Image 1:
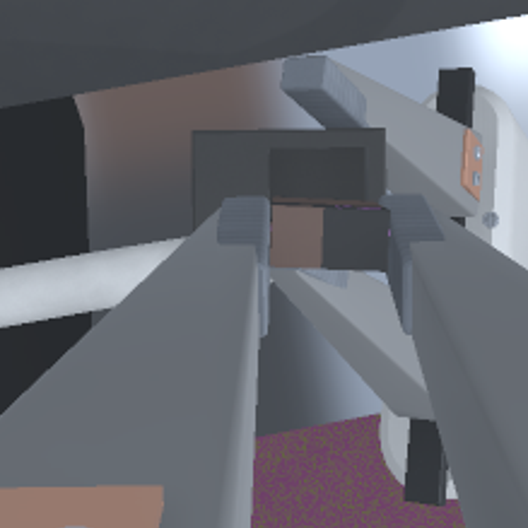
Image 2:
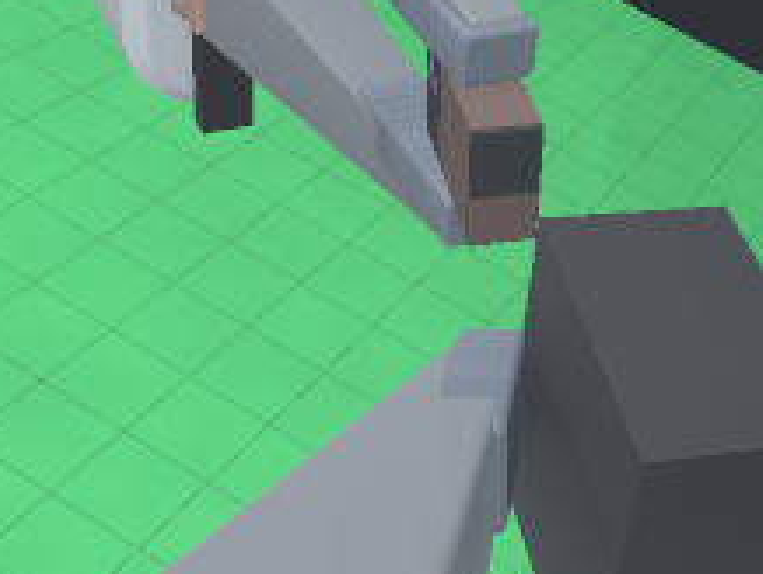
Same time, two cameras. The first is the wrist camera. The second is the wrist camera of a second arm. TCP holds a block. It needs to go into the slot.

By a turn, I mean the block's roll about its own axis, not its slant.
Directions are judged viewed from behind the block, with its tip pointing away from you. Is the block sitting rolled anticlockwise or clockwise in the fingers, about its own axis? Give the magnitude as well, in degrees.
clockwise, 4°
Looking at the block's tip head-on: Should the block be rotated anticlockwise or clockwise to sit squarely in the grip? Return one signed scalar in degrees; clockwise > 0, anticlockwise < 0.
4
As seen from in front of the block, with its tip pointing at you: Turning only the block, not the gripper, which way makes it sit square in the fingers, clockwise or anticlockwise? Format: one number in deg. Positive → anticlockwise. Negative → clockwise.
-4
